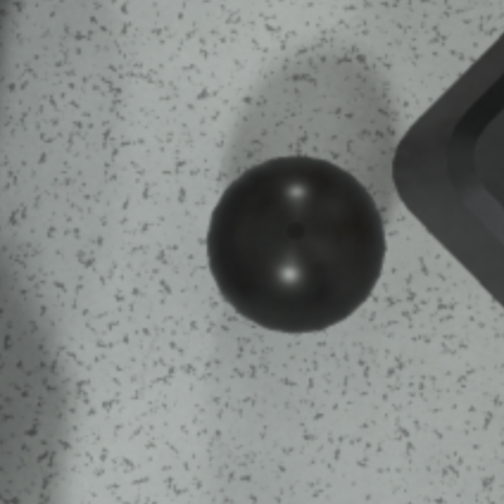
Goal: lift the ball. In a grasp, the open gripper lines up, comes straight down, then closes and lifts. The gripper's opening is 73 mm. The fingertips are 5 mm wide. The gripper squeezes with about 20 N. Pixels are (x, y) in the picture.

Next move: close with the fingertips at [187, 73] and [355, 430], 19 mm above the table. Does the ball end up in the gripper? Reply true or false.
true
